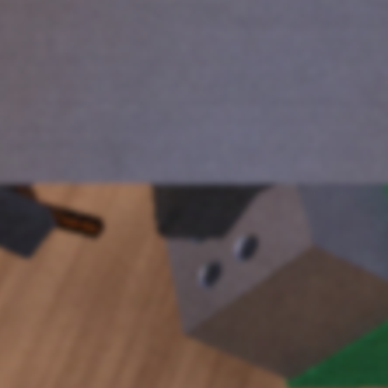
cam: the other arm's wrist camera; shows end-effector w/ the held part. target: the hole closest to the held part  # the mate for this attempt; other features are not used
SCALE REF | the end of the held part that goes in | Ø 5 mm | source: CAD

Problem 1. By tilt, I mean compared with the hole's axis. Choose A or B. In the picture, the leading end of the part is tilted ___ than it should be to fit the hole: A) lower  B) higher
B
